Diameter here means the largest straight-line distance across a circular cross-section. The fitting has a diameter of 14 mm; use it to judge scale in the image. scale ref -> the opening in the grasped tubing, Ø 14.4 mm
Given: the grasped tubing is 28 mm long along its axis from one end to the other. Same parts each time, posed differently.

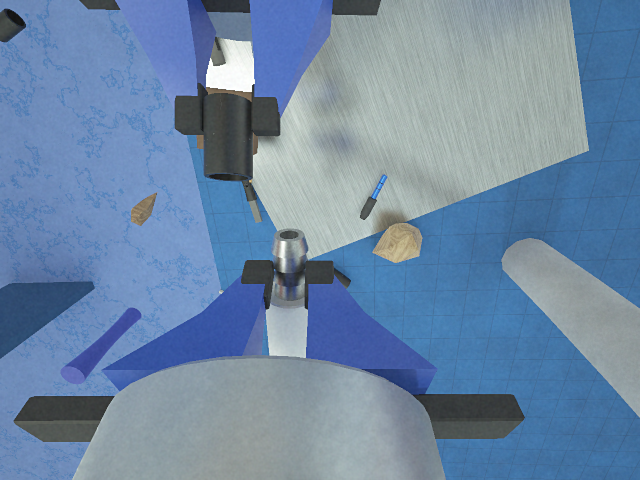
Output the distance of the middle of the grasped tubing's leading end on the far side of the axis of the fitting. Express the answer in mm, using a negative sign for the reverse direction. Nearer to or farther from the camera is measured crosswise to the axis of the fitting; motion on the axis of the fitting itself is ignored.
+19.6

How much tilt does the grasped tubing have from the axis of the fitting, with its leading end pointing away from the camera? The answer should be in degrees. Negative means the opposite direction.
-25

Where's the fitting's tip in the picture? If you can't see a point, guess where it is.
(289, 234)

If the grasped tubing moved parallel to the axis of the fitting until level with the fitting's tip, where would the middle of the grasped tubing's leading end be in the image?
(233, 217)

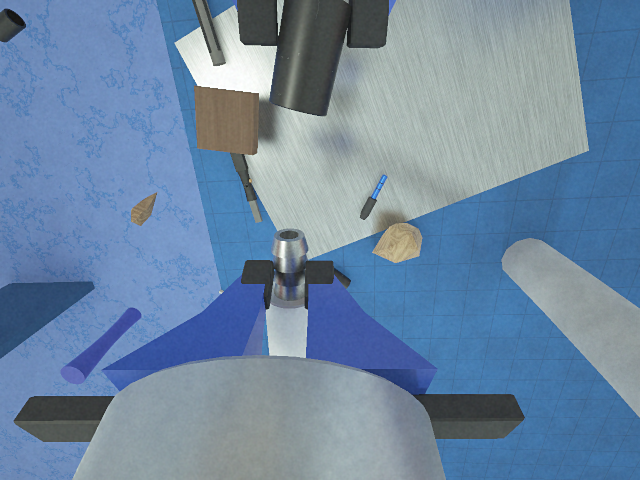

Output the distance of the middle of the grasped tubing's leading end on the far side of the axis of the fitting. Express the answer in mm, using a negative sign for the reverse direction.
+2.6

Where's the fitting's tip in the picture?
(289, 234)

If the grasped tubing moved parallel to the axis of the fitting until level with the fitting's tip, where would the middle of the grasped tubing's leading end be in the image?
(300, 231)
